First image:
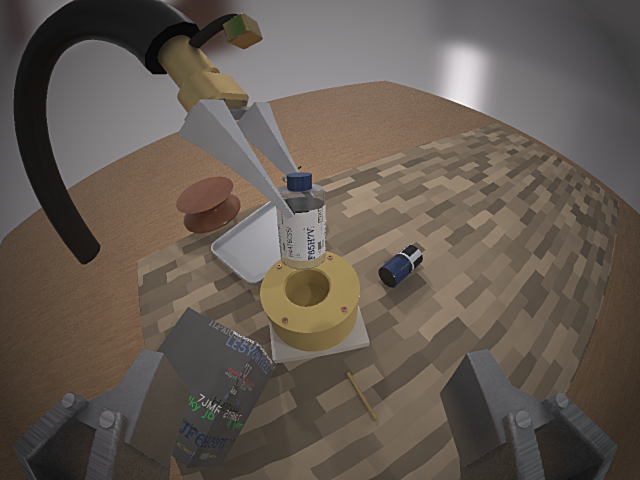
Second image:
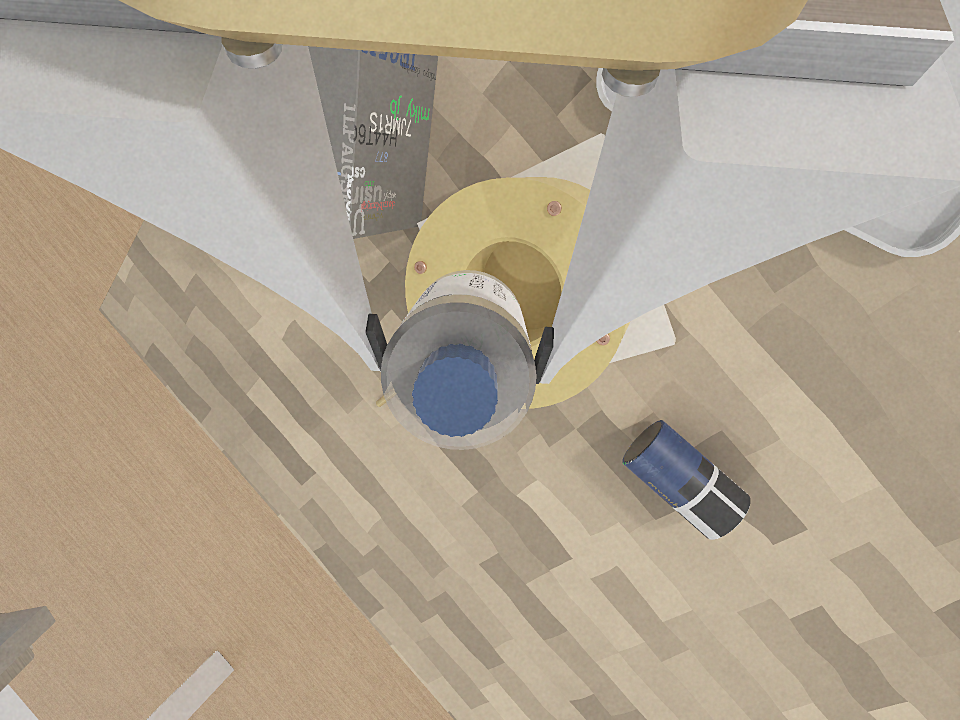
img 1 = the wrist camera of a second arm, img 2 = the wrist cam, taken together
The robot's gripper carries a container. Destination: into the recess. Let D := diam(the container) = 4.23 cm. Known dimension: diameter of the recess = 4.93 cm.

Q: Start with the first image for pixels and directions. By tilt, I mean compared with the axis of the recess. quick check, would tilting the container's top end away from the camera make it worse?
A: yes
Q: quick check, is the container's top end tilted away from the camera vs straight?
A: yes
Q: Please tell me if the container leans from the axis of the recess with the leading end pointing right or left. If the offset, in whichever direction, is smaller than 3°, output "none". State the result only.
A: left
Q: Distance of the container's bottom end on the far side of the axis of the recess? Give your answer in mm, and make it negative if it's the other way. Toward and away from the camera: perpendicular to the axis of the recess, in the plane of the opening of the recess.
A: -1
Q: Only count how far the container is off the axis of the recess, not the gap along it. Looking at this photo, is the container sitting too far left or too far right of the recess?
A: It's sitting too far right.
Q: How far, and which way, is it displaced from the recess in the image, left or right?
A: 1 mm right
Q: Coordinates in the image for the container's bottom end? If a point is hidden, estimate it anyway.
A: (303, 259)
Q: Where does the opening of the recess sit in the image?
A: (307, 286)
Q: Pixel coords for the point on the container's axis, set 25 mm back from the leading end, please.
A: (302, 234)
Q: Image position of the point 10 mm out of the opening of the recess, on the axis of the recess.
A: (306, 280)
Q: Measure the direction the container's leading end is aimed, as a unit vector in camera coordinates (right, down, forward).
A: [0.03, 0.90, 0.43]
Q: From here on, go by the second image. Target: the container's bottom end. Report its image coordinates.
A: (468, 323)
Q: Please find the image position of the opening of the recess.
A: (508, 295)
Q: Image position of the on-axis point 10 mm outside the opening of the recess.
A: (501, 299)
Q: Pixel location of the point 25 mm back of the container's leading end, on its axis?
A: (465, 340)
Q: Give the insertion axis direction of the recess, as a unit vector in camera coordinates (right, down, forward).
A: [0.36, -0.31, 0.88]
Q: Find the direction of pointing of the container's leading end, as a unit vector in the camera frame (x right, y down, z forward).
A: [0.02, -0.29, 0.96]
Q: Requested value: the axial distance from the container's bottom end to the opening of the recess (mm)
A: 47
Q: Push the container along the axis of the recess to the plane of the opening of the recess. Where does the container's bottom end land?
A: (507, 298)
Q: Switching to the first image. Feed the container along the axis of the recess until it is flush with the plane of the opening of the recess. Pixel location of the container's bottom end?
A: (308, 287)
